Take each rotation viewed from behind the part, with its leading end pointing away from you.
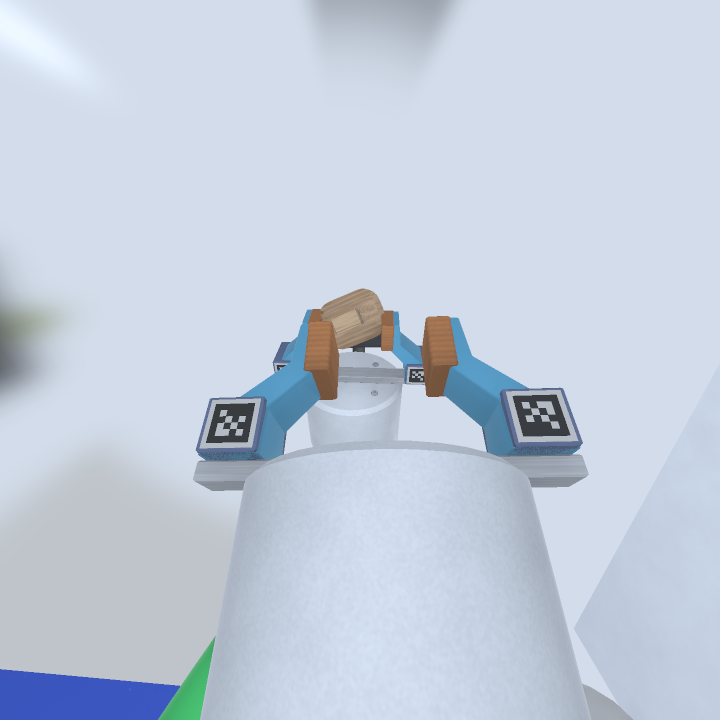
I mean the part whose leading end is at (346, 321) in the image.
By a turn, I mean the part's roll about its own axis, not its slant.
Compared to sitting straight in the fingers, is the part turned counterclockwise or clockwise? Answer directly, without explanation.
clockwise

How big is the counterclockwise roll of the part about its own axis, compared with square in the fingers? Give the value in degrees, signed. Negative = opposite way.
-24
